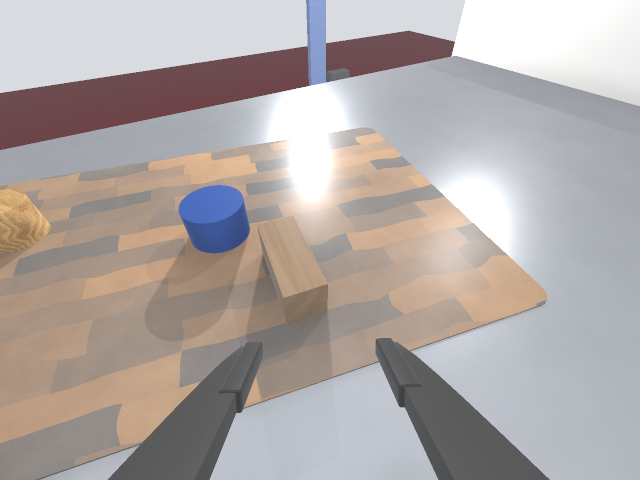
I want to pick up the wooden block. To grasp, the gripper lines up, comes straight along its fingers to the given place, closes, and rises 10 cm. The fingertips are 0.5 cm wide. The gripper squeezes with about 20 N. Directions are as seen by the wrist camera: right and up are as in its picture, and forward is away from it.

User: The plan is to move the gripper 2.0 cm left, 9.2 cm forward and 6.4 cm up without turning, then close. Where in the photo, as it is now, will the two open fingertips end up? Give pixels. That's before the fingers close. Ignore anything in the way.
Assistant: (258, 218) and (325, 216)

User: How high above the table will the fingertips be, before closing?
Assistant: 4.9 cm

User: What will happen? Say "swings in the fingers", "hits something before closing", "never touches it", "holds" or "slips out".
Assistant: never touches it
